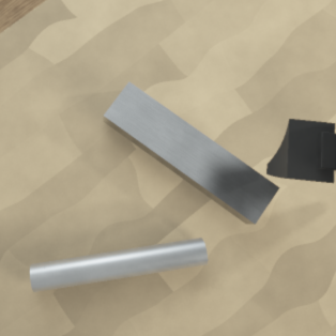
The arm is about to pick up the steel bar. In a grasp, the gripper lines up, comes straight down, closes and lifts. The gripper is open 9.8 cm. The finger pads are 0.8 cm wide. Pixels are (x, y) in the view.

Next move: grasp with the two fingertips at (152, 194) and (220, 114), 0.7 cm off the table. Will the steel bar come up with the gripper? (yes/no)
yes
